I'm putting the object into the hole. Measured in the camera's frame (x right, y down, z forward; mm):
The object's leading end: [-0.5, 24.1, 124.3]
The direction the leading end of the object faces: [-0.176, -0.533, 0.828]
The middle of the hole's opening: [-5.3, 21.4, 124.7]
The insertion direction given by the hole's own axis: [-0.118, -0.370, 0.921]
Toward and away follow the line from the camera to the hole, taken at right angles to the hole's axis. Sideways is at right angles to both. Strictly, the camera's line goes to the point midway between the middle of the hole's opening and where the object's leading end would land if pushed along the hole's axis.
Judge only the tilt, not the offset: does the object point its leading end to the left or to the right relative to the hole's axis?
Left
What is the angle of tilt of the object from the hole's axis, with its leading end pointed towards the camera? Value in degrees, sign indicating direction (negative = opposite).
+11.1
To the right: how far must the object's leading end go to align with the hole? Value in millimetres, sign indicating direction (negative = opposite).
-4.2
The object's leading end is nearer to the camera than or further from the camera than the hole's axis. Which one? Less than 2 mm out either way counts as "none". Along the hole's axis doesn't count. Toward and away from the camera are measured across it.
Further
